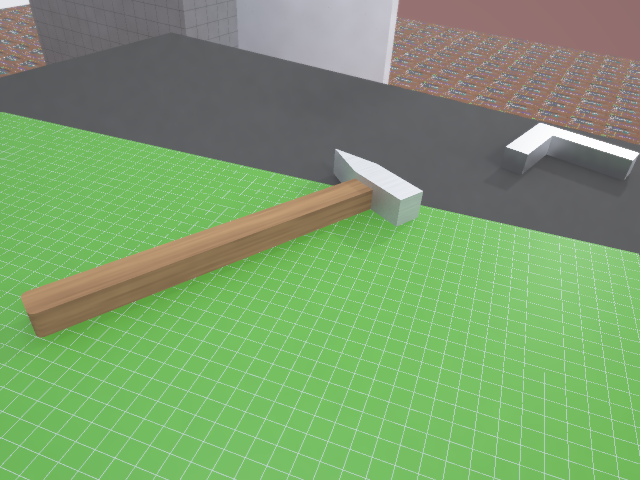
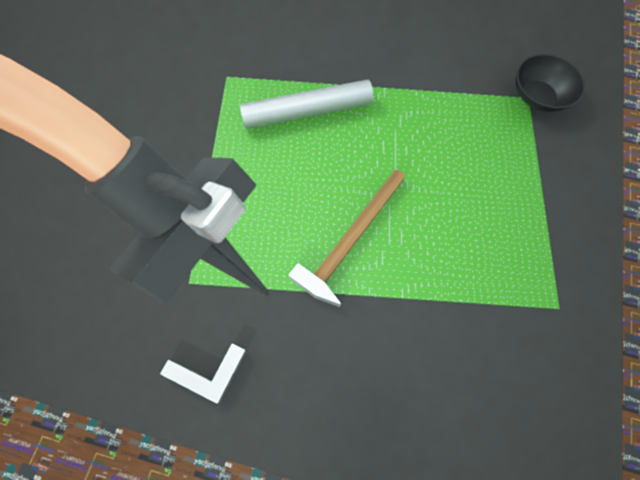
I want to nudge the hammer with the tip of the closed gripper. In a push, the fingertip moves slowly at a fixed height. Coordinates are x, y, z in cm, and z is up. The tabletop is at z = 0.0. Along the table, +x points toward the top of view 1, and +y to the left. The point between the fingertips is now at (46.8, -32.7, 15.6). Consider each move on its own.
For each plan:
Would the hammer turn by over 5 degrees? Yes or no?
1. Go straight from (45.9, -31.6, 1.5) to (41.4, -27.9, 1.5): Yes
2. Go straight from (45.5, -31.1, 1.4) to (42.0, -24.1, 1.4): No
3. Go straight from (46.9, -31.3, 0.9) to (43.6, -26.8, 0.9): No
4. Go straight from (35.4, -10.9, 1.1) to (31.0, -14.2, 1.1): Yes
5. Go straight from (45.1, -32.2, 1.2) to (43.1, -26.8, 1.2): No
